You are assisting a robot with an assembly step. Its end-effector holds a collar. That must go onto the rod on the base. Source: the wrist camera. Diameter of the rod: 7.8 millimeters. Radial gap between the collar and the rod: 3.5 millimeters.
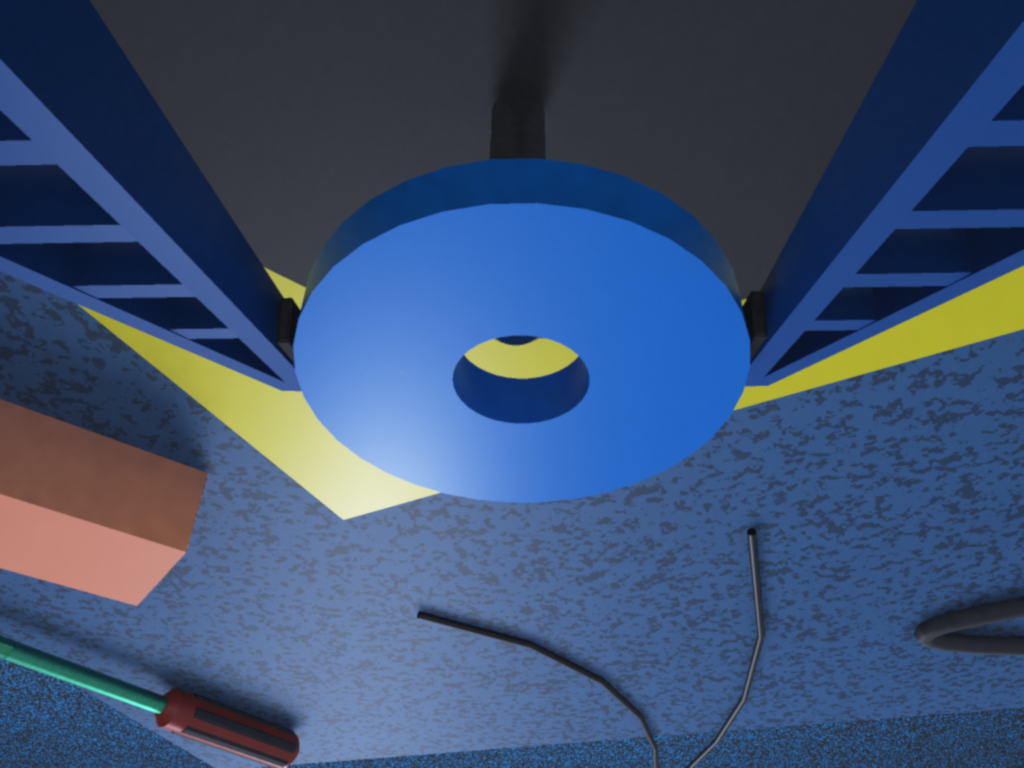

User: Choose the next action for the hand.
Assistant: It's lined up and straight, so guide it straight on.
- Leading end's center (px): (521, 336)
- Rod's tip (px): (515, 328)
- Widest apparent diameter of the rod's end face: 50 px
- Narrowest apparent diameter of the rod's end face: 34 px
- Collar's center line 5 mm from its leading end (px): (521, 369)
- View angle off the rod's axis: 46°
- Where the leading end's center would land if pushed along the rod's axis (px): (521, 327)
